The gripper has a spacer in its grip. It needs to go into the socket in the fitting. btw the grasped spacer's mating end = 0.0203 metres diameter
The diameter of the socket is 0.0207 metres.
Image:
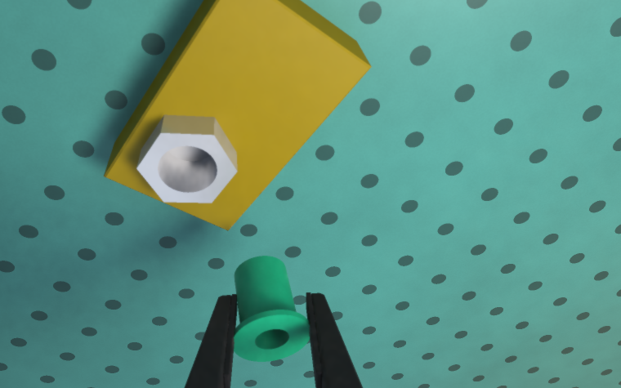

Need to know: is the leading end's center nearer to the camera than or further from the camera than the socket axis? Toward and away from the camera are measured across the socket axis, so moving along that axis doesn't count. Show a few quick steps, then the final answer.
Leading end at [260, 273], socket at [187, 170]
Gap along the axis ≈ 13.5 mm
Pushed straight in, it lands at [258, 248]
Its miss has a component of 78.8 px further from the camera
Scale that way ≈ 1.95 px/mm
Offset = 78.8 / 1.95 = 40.4 mm
Final answer: Further
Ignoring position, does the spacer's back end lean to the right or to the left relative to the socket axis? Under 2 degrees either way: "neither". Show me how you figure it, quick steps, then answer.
Leading end at [260, 273]
20 mm back along its center line: [268, 317]
If it were straight, that would be at [263, 317]
The difference has a component of 4.5 px to the right
At about 2.82 px/mm, that's 4.5 / 2.82 = 1.6 mm
Its back end leans asin(1.6 / 20) = 5° that way, so its leading end points to the left
Final answer: Right
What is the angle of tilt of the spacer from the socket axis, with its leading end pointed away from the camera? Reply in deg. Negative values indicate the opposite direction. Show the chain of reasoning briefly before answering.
If it were straight, the spacer would be seen about 50° from end-on
It's seen about 51° from end-on
Its back end leans 51 - 50 = 1° further from the camera, so its leading end points nearer to the camera
Final answer: -1
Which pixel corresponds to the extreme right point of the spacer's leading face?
[285, 271]
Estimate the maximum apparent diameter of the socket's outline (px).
59 px
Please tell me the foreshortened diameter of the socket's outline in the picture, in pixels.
46 px
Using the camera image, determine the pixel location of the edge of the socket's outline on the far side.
[189, 192]
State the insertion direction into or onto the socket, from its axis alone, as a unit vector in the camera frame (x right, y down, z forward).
[-0.10, -0.59, 0.80]
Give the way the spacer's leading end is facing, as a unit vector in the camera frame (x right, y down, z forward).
[-0.17, -0.61, 0.78]
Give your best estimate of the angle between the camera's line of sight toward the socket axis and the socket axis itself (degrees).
37 degrees
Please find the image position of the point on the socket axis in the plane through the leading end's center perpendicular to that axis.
[185, 194]
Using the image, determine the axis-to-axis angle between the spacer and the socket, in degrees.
5 degrees
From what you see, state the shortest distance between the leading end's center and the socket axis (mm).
48.2 mm
